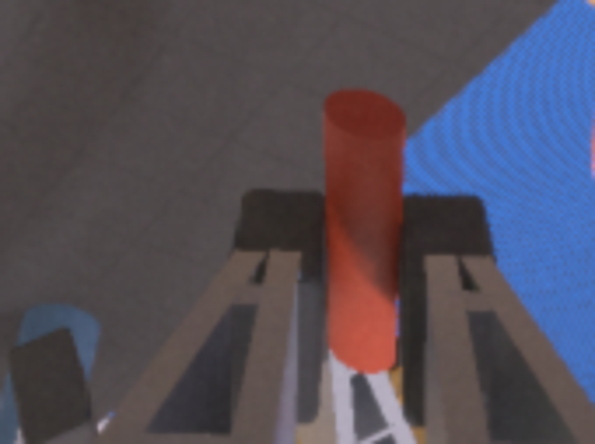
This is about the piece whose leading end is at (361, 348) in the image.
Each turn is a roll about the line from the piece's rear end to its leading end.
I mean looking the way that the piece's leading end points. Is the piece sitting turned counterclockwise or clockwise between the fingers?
Clockwise
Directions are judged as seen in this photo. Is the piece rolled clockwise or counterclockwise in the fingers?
Clockwise
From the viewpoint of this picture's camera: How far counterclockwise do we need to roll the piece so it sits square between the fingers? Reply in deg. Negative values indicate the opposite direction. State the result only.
+17.2
